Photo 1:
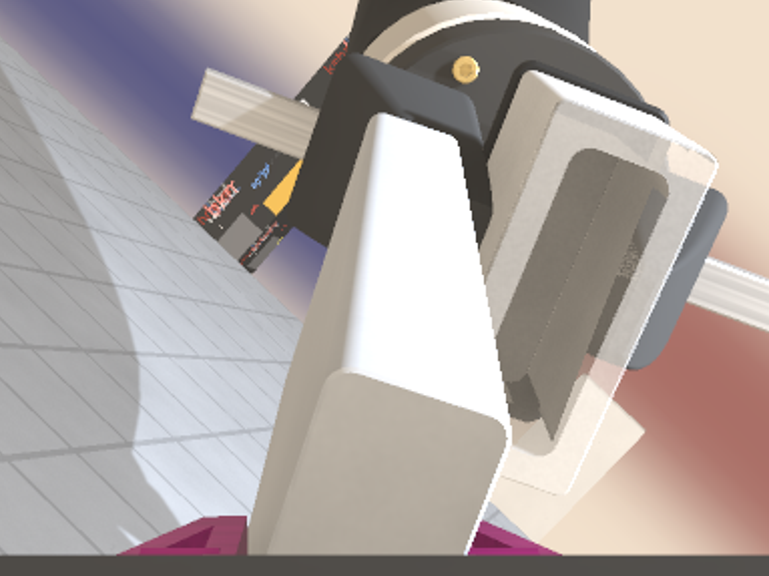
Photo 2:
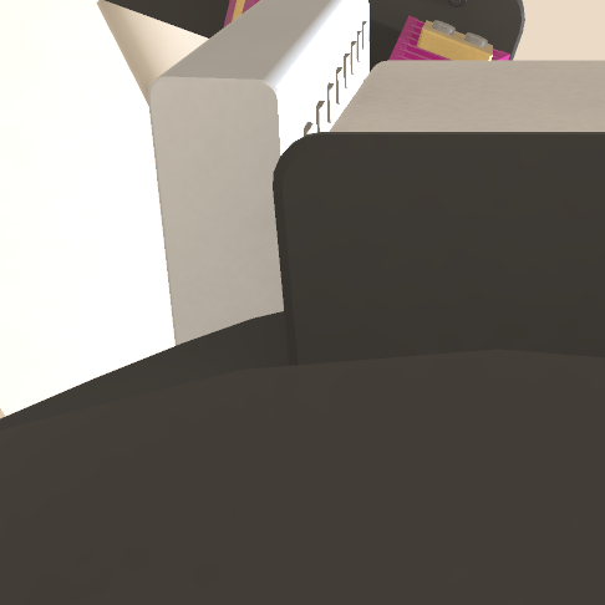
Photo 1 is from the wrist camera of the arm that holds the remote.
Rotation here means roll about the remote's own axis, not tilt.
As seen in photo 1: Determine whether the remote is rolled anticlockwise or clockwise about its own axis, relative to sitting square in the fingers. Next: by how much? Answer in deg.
17.9 deg clockwise

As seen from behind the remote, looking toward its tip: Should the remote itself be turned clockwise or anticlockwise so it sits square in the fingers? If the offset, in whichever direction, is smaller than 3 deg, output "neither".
anticlockwise

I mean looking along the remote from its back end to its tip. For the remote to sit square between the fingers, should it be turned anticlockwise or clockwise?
anticlockwise
